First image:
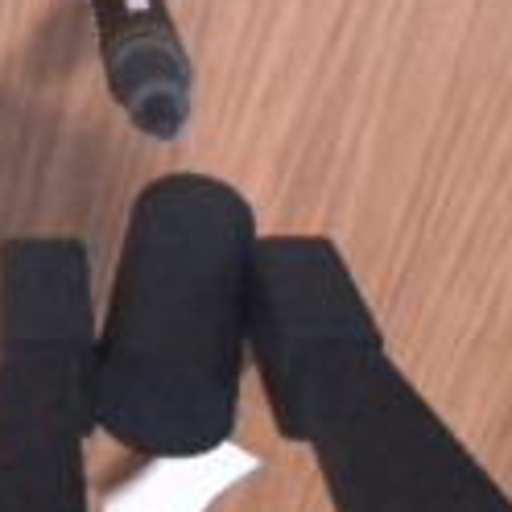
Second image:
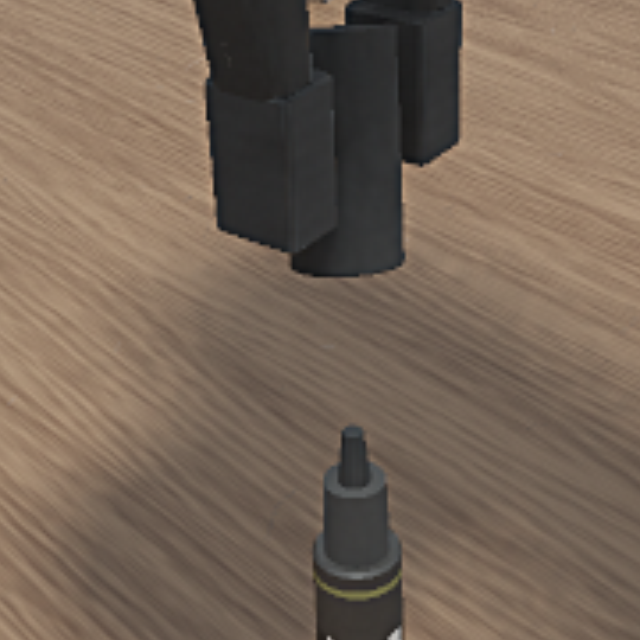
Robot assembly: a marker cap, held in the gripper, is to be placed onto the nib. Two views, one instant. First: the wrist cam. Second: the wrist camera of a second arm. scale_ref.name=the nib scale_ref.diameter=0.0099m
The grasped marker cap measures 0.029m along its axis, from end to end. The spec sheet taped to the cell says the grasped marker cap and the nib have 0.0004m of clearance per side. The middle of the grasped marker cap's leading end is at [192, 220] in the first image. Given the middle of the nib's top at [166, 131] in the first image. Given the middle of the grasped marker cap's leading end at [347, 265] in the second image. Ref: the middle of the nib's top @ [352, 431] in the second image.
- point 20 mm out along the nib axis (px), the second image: [348, 306]
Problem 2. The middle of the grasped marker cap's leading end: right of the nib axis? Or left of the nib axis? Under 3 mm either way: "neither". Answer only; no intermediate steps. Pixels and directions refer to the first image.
neither
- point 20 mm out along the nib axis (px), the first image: [186, 197]
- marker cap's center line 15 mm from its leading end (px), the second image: [341, 146]
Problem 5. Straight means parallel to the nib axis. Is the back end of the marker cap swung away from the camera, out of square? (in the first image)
Yes
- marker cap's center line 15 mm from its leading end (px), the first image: [177, 308]
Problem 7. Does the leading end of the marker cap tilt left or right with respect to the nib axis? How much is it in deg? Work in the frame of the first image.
16° right
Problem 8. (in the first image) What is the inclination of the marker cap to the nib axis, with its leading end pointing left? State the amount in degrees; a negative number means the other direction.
-16
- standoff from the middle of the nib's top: 26 mm
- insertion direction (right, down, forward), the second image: [0.06, 0.80, 0.59]
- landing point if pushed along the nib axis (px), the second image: [353, 430]
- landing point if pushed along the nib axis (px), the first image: [165, 131]
